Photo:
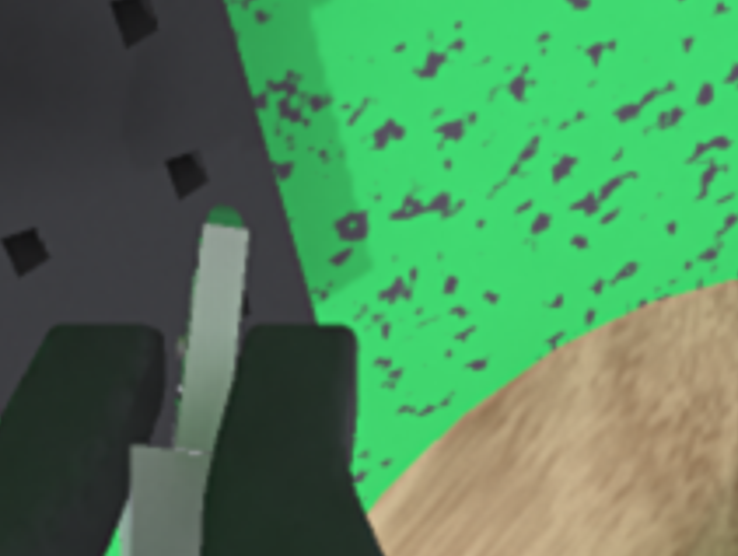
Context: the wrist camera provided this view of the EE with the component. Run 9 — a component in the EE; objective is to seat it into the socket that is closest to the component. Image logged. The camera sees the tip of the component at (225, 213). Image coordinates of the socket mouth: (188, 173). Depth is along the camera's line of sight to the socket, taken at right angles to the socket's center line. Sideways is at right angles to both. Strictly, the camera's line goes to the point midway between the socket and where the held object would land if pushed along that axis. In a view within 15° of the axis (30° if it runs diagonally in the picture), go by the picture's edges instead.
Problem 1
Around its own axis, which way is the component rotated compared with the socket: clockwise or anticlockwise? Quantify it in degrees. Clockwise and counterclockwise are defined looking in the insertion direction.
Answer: clockwise, 19.8 degrees

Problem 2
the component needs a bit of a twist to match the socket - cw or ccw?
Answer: ccw

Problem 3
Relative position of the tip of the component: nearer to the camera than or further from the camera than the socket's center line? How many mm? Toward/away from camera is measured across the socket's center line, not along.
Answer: nearer, 1 mm

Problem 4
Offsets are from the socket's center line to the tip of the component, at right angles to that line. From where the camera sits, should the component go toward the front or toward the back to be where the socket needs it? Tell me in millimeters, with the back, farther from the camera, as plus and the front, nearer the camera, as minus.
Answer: +1 mm
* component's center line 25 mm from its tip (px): (189, 504)
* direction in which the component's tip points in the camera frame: [0.00, -0.71, 0.71]

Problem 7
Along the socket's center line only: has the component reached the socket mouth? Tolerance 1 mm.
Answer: no
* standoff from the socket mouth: 7 mm
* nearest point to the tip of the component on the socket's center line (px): (226, 228)
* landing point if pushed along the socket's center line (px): (186, 158)
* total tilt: 29.9 degrees
